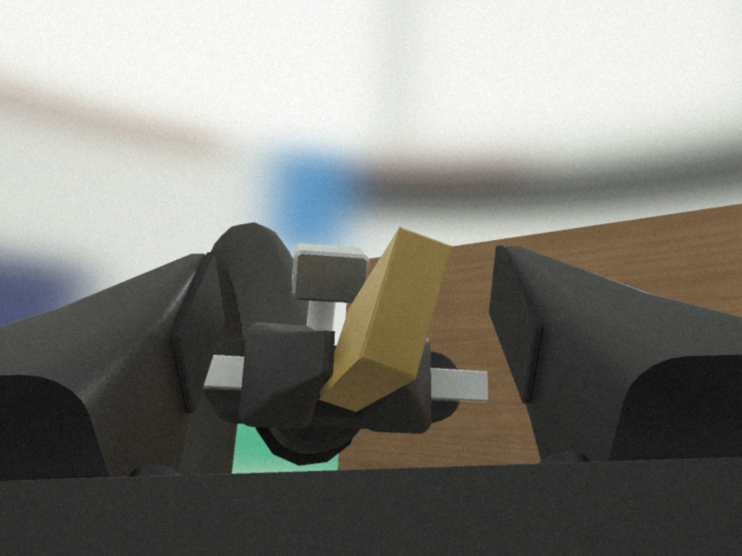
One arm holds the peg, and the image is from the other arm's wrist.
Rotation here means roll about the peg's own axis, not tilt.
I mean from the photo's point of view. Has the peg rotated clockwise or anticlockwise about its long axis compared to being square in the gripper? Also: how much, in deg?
15.4° clockwise

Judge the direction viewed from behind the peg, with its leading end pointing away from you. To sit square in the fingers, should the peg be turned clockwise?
Yes
